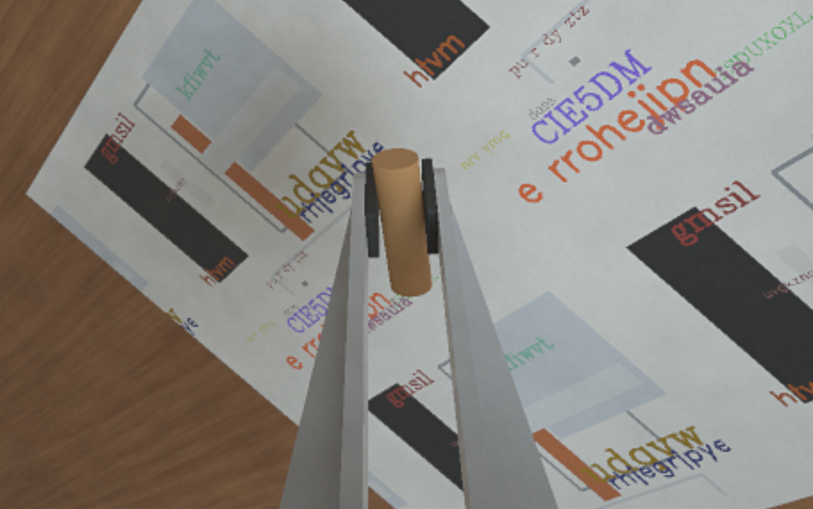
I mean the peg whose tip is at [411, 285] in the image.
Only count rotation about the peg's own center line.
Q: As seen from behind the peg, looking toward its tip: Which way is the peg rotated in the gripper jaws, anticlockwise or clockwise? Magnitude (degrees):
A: 6 degrees clockwise
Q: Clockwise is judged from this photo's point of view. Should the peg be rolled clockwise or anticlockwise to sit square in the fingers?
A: Anticlockwise
